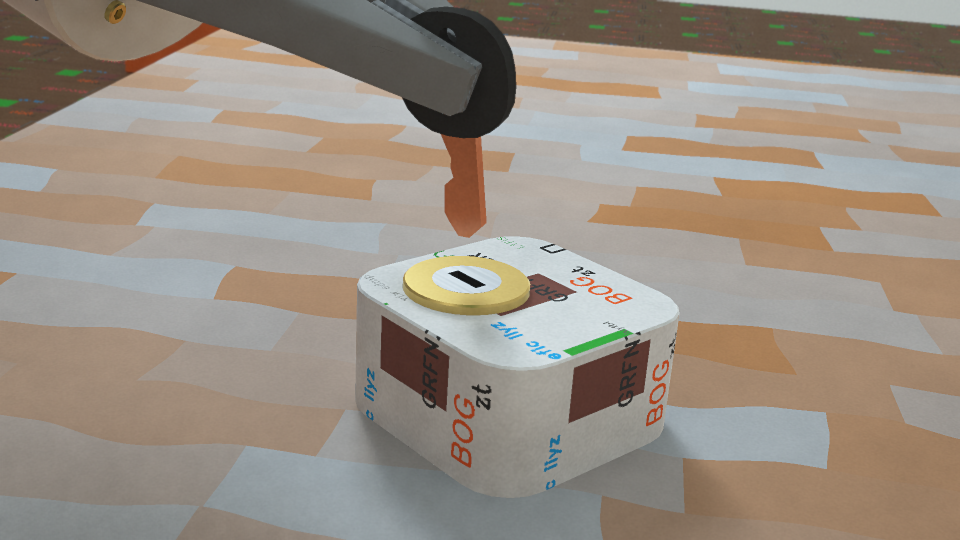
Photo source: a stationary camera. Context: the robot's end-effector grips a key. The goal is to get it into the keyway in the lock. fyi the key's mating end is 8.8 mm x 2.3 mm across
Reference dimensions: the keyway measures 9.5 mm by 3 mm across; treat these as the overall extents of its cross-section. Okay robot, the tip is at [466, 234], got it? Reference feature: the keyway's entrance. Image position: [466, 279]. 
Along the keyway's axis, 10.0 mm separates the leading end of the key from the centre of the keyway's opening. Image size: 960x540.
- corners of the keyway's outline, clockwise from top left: [447, 273], [458, 270], [486, 285], [475, 288]
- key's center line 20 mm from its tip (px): [459, 146]
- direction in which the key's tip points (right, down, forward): [0.06, 0.88, 0.47]
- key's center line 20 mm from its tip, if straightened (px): [471, 143]
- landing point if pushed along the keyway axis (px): [463, 277]
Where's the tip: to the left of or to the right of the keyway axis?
left
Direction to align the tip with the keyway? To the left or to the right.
right
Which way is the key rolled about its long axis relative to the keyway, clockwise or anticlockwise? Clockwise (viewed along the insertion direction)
anticlockwise
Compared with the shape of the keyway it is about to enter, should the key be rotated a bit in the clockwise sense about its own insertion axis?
Yes
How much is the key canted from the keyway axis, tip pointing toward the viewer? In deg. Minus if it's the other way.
-5.7
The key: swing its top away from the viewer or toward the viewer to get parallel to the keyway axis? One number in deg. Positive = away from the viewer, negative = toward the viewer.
5.7
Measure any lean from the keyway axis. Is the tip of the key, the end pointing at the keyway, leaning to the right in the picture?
Yes
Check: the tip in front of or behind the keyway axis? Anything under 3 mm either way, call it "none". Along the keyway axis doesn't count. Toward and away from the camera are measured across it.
none
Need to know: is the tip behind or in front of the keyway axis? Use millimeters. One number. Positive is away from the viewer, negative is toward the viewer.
0.7
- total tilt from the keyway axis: 8.9 degrees
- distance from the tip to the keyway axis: 0.9 mm
